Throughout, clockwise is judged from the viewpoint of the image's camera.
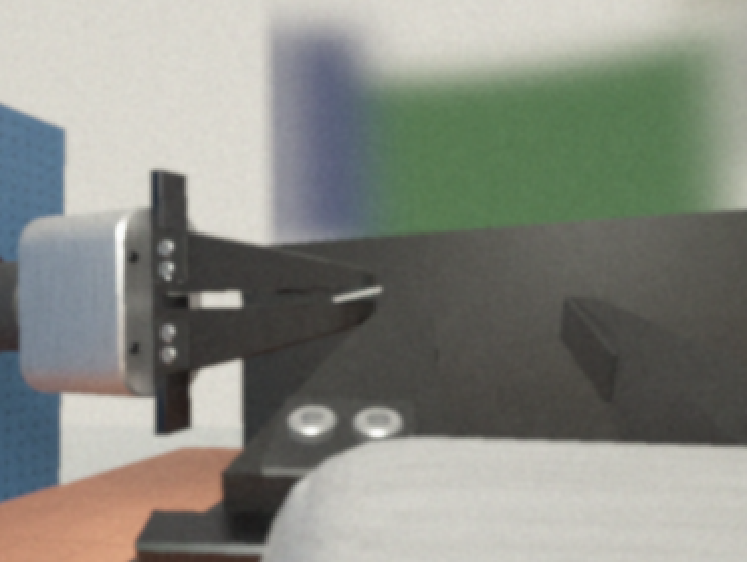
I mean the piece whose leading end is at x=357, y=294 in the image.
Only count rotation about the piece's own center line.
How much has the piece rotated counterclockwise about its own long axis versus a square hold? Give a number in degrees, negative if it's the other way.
12
